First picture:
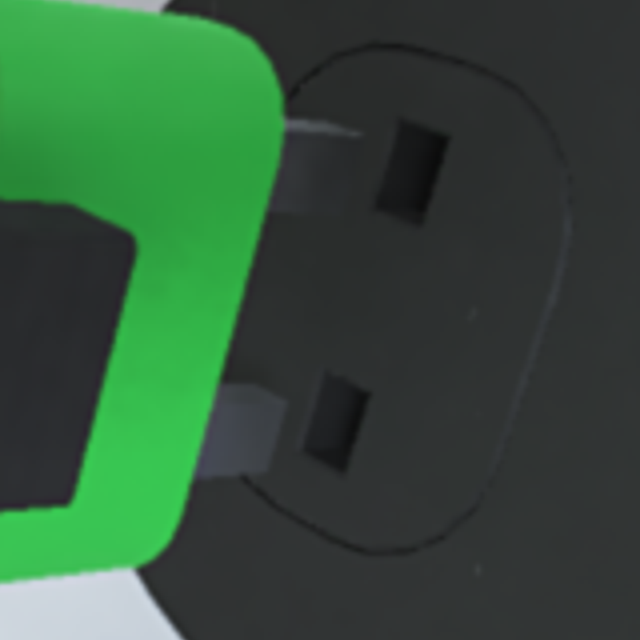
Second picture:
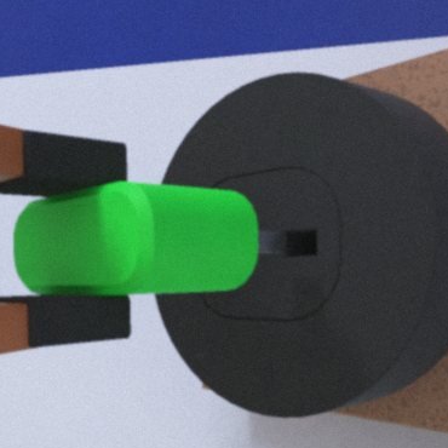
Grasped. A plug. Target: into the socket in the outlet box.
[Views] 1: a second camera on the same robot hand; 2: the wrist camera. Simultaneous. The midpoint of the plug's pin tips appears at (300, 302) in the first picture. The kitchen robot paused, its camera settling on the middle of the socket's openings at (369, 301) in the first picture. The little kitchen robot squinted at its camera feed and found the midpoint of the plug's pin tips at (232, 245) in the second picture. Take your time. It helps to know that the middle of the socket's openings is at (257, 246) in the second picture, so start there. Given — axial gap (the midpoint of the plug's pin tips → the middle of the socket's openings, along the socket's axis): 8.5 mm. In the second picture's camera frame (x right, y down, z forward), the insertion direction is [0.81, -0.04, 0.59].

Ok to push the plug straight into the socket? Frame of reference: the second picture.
Yes. It's lined up and straight, so push it straight in.

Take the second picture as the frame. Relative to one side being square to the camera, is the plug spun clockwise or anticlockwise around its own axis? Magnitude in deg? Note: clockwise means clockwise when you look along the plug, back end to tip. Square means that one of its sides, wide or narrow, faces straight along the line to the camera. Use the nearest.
Anticlockwise, 4°
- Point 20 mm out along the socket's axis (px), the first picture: (198, 300)
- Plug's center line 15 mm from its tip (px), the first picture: (166, 301)
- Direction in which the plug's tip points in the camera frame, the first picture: [0.81, -0.05, 0.59]
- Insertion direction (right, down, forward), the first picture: [0.81, -0.04, 0.59]
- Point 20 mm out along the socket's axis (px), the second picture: (194, 245)
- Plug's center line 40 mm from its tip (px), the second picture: (82, 243)
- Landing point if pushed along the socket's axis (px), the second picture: (257, 246)
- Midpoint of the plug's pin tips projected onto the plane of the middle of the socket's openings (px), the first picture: (370, 302)
